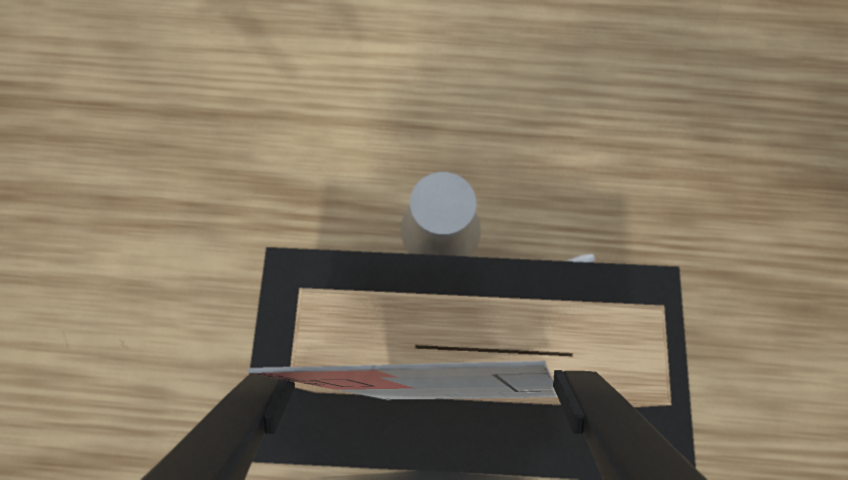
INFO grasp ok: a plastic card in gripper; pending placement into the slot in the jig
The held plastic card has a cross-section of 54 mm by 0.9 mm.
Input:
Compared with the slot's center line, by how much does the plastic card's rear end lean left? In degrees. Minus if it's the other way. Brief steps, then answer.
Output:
Tip at (469,396)
50 mm back along its center line: (433,383)
If it were straight, that would be at (486,388)
The difference has a component of 51.9 px left
At about 4.36 px/mm, that's 51.9 / 4.36 = 11.9 mm
Its rear end leans asin(11.9 / 50) = 14° that way, so its tip points right
=> 14
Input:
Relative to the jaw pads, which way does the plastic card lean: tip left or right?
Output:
right
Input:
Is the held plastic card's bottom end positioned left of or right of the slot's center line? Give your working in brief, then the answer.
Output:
Tip at (469,396), slot at (493,350)
Gap along the axis ≈ 16.8 mm
Pushed straight in, it lands at (465,398)
Its miss has a component of 29.4 px left
Scale that way ≈ 2.93 px/mm
Offset = 29.4 / 2.93 = 10.0 mm
=> left
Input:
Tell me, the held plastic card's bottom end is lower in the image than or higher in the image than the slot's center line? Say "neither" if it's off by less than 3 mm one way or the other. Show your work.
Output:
Tip at (469,396), slot at (493,350)
Gap along the axis ≈ 16.8 mm
Pushed straight in, it lands at (465,398)
Its miss has a component of 48.1 px down in the image
Scale that way ≈ 3.0 px/mm
Offset = 48.1 / 3.0 = 16.0 mm
=> lower
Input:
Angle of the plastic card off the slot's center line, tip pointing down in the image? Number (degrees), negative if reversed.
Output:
1
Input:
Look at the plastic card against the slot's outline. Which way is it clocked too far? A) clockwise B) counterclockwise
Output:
B
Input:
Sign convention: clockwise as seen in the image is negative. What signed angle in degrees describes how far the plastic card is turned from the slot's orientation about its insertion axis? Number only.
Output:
3
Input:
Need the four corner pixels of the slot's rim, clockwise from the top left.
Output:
(418,345), (569,352), (569,356), (418,348)
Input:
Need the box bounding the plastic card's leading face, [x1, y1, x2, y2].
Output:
[390, 394, 554, 399]
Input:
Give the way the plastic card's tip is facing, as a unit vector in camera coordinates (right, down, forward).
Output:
[0.24, 0.31, 0.92]
